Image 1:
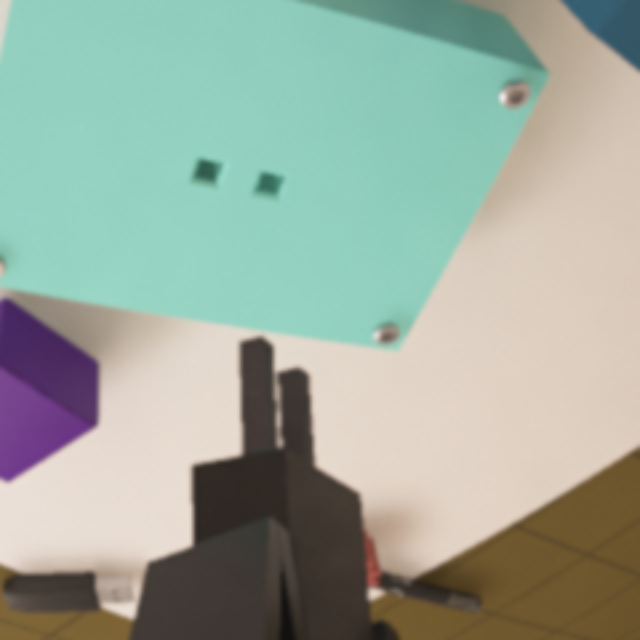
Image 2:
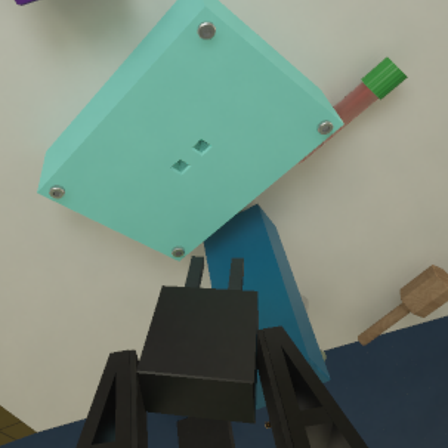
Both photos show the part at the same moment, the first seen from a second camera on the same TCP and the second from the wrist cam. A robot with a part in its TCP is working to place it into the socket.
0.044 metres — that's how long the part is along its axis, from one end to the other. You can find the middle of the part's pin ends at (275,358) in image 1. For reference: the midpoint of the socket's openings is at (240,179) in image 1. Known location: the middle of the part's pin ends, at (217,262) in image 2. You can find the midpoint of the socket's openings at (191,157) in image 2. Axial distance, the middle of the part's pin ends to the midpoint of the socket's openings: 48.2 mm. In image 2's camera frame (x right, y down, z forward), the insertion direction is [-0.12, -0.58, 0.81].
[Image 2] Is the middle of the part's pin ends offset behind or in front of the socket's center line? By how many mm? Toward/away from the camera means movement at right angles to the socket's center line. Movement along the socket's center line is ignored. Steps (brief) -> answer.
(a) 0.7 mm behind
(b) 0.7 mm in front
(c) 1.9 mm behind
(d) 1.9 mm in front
Image 2: tip at (217,262), socket at (191,157)
Image 1: tip at (275,358), socket at (240,179)
Let g be the gap along the axis, d the offset away from image 2's camera, and s the offset to the right in image 2
s ≈ 2.1 mm
In image 2 it looks 32.2 mm out along the axis: 0.64 g + 0.77 d - 0.01 s = 32.2
In image 1 it looks 25.7 mm out along the axis: 0.58 g - 0.36 d - 0.73 s = 25.7
Solving: g = 48.1 mm, d = 1.9 mm
Answer: c

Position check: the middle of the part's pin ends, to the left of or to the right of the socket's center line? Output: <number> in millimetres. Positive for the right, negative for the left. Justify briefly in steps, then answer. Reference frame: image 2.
Tip at (217,262), socket at (191,157)
Gap along the axis ≈ 48.2 mm
Pushed straight in, it lands at (197,160)
Its miss has a component of 5.4 px to the right
Scale that way ≈ 2.62 px/mm
Offset = 5.4 / 2.62 = 2.1 mm
Answer: 2.1

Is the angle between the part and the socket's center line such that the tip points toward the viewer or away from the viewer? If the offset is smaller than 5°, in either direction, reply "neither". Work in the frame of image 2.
away

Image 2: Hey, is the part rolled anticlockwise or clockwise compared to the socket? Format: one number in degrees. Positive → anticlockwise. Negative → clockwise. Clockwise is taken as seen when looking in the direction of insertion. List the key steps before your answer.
Across its tip, its midline runs from (192,260) to (244,263)
Matched to the socket, that would run from (200,275) to (236,248)
So it's rolled about 43° clockwise
Answer: -43

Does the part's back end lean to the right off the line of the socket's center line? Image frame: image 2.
no

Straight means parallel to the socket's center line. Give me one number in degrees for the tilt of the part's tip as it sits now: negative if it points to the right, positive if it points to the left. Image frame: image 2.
-14°
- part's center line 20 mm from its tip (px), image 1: (282,494)
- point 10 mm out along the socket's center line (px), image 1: (245,212)
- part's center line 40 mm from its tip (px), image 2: (198,381)
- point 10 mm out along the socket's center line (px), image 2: (194,174)
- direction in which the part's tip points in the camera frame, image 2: [0.16, -0.41, 0.90]
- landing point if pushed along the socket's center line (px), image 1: (243,166)
